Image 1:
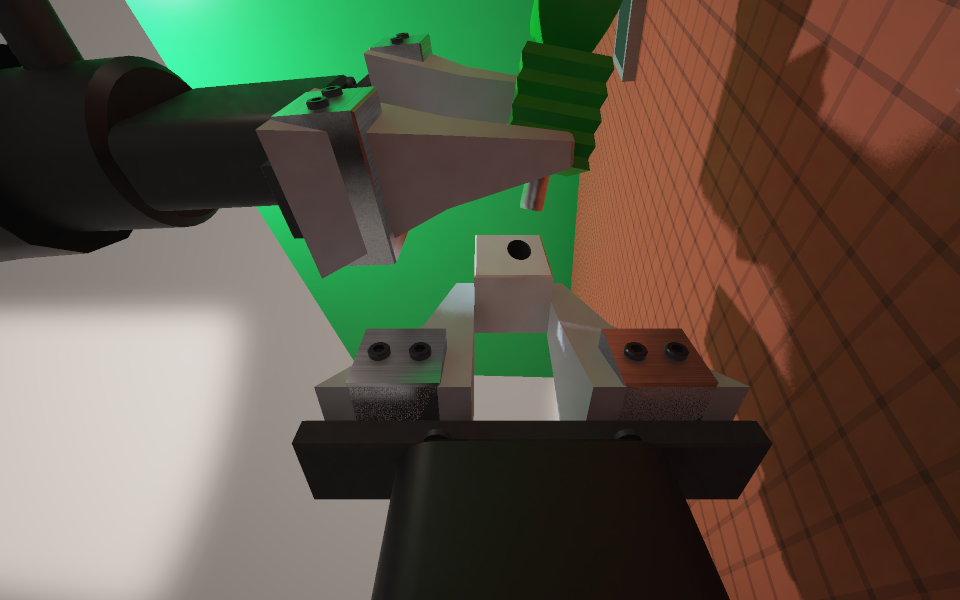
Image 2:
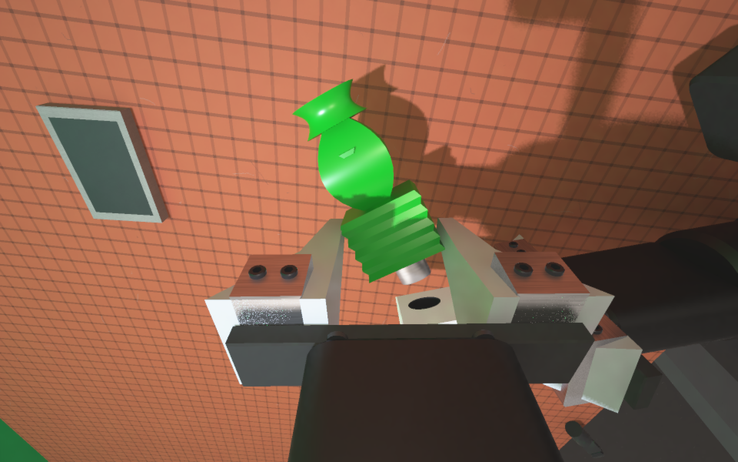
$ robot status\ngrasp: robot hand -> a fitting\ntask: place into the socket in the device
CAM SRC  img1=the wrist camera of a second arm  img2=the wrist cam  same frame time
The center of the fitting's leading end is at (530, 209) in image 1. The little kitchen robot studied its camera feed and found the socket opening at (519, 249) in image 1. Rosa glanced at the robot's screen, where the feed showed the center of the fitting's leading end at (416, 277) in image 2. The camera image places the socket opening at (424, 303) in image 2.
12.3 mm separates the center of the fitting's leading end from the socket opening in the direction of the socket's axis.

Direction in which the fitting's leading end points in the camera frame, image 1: [-0.18, 0.95, 0.26]
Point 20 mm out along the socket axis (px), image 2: (420, 266)
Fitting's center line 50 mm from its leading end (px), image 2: (363, 176)
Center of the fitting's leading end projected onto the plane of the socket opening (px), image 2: (419, 299)
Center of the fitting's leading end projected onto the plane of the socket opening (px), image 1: (528, 247)
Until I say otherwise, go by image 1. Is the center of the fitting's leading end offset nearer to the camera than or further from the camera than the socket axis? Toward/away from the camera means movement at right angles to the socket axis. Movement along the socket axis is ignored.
Further
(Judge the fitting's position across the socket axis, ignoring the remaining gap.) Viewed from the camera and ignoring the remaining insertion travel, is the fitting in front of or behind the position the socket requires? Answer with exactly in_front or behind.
behind
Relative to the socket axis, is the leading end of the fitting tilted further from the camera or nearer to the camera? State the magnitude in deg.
Nearer, 18°
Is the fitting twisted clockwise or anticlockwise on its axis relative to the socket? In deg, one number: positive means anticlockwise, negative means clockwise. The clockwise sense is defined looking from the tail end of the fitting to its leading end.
-4
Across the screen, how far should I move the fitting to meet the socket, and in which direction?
3 mm to the left
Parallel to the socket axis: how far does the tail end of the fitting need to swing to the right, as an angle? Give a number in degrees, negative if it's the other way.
-8
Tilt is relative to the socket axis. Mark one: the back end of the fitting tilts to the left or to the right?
right
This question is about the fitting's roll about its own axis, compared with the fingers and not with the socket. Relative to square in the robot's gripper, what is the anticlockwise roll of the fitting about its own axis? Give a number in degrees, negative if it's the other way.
-2
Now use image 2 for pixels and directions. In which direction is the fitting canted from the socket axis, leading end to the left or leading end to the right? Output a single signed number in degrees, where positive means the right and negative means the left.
18
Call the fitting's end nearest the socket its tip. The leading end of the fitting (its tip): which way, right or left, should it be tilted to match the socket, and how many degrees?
Left, 18°
